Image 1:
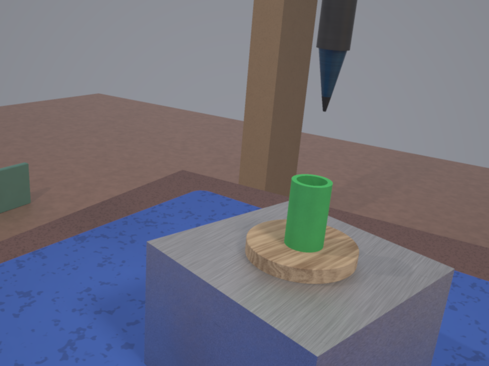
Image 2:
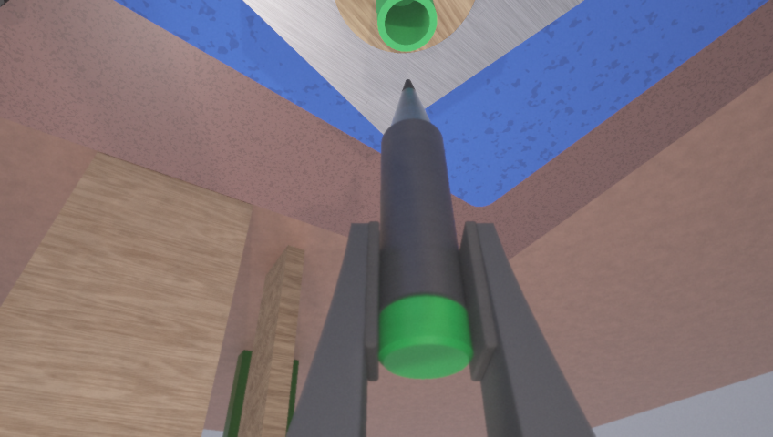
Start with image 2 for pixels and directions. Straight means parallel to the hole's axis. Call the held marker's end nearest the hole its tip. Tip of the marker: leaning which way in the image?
Right

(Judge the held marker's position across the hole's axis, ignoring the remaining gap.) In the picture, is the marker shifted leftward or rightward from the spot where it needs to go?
It's shifted leftward.

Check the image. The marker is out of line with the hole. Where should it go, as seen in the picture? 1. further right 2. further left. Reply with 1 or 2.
1
